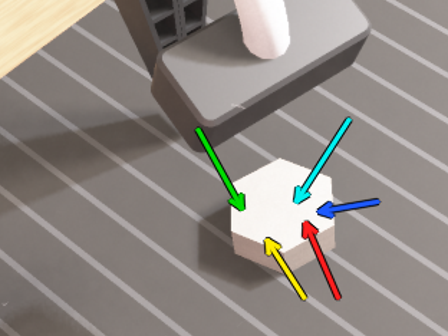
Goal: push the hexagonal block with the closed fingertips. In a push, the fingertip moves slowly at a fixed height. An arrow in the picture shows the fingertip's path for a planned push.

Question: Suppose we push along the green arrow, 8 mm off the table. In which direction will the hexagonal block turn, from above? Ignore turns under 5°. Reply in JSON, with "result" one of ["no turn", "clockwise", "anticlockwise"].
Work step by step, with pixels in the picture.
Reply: The push goes from (198, 129) to (241, 208).
In the picture, it goes mostly down.
The center of mass is at (282, 215).
The push's line passes left of the center of mass.
Pushing down, left of the center of mass, turns it counterclockwise.
Answer: {"result": "anticlockwise"}
